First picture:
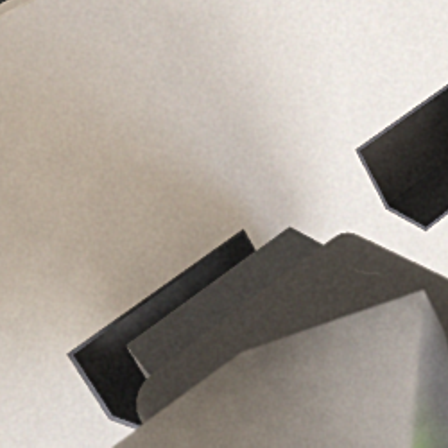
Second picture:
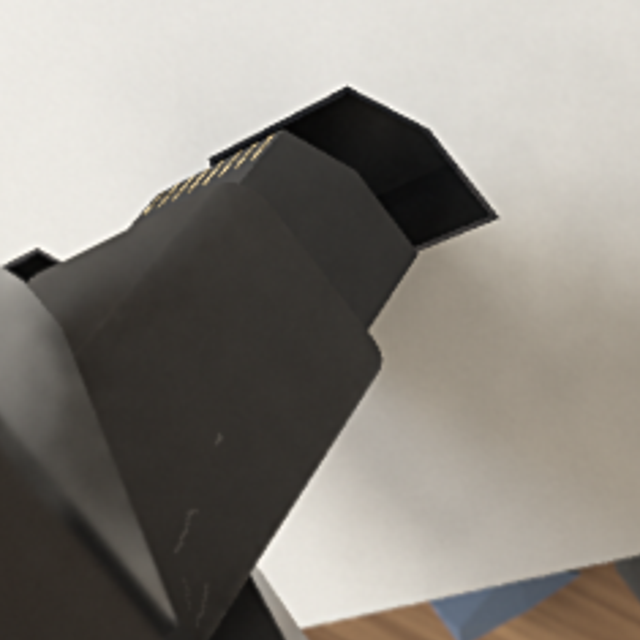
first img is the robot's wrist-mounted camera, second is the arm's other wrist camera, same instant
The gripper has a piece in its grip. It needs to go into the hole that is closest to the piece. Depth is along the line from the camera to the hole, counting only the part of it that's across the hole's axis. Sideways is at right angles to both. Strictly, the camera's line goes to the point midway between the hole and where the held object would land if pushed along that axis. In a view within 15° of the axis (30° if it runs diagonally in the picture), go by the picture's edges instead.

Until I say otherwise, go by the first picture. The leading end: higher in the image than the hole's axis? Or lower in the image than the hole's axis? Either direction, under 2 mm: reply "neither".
neither
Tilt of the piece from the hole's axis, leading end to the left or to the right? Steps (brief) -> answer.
Leading end at x=238, y=330
10 mm back along its center line: x=273, y=360
If it were straight, that would be at x=271, y=356
The difference has a component of 2.5 px to the right
At about 8.77 px/mm, that's 2.5 / 8.77 = 0.3 mm
Its back end leans asin(0.3 / 10) = 2° that way, so its leading end points to the left
Answer: Left
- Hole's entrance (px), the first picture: x=191, y=341
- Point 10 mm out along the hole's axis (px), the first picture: x=219, y=368
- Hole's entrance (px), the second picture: x=333, y=194
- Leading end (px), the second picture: x=270, y=227
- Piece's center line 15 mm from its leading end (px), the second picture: x=186, y=336
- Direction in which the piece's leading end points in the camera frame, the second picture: [0.48, -0.56, 0.67]
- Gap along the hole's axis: 3.3 mm
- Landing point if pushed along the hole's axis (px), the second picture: x=286, y=204
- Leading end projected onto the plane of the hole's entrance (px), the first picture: x=228, y=322
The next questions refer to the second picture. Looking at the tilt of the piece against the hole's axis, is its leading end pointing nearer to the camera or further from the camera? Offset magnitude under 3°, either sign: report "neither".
neither
